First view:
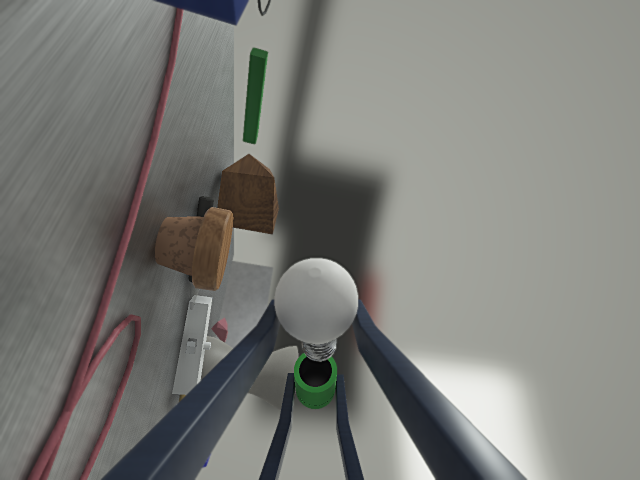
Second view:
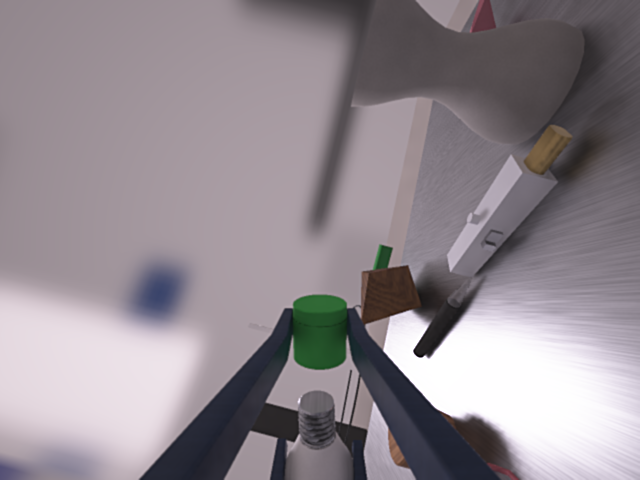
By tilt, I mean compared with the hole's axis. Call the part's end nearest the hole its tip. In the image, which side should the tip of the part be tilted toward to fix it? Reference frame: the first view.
Left
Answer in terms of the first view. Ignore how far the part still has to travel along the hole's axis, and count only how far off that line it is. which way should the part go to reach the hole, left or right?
left
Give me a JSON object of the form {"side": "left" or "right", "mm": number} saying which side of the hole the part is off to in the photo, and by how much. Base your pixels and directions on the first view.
{"side": "right", "mm": 1.7}
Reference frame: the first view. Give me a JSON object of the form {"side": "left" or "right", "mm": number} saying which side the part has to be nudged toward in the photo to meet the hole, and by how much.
{"side": "left", "mm": 1.7}
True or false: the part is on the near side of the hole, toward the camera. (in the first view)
False
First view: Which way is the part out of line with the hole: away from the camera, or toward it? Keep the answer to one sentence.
It is out of line away from the camera.
